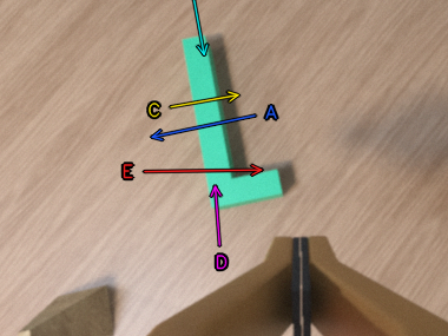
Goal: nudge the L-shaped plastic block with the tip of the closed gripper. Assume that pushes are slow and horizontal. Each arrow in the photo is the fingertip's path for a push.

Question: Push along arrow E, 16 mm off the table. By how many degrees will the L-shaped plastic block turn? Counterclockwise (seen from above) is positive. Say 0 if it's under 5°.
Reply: 35

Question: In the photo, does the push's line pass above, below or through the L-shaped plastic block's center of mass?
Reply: Below it

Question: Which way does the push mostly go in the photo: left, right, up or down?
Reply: right

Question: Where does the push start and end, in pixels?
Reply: From [144, 171] to [261, 170]
